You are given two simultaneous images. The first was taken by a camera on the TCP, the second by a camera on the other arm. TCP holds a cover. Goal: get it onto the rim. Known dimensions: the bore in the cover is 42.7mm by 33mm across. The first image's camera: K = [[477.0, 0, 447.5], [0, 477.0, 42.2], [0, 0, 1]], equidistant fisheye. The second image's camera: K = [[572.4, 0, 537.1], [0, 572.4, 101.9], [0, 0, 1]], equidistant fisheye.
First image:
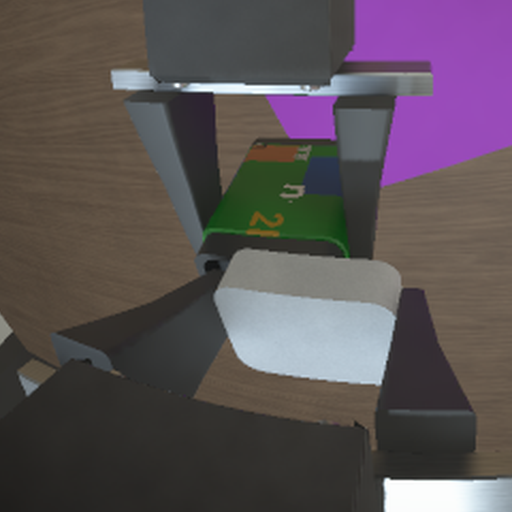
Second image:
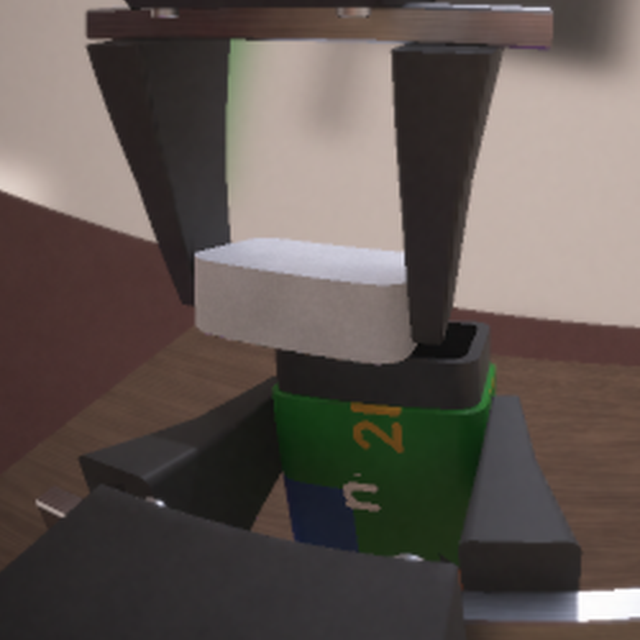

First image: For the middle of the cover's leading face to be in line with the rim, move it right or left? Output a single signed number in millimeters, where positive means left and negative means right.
+13.1
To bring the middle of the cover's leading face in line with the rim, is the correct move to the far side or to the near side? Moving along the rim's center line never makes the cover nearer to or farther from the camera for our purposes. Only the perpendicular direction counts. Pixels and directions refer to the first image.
far side
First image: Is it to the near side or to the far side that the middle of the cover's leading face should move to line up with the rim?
far side
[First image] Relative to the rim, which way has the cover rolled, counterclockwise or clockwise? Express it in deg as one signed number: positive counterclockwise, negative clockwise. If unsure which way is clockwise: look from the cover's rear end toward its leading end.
0
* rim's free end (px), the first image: (271, 298)
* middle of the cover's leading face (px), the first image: (319, 301)
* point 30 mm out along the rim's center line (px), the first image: (247, 385)
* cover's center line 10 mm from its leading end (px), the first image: (312, 328)
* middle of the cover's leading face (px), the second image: (318, 326)
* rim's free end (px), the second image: (387, 335)
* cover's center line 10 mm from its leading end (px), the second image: (317, 280)
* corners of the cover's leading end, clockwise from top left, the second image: (183, 329), (261, 294), (436, 316), (402, 368)
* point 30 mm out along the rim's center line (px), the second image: (385, 194)
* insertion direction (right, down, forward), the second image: [0.00, 0.99, -0.13]
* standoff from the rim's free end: 1.6 mm
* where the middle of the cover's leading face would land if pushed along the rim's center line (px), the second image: (318, 333)
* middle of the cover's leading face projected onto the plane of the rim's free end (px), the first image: (320, 297)
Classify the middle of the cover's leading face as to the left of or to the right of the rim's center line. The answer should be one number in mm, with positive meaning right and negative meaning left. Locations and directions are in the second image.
-14.6
